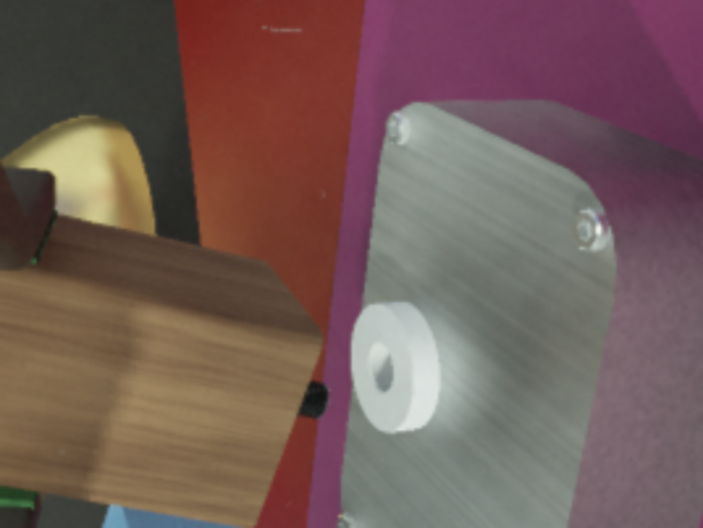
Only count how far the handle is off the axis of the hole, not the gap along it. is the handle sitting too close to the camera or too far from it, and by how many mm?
too far from the camera, 3.9 mm

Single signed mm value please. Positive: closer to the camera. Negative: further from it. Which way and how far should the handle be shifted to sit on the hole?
3.9

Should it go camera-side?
Yes.

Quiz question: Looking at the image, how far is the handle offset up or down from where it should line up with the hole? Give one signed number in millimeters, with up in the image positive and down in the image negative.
-4.1 mm

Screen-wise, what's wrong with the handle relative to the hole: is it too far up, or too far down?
It's too far down on the screen.

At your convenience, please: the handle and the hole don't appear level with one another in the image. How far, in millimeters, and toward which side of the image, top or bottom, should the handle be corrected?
Toward the top, 4.1 mm

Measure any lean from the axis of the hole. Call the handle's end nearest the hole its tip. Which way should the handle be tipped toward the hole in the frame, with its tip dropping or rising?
rising

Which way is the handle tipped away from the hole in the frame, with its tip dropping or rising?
dropping
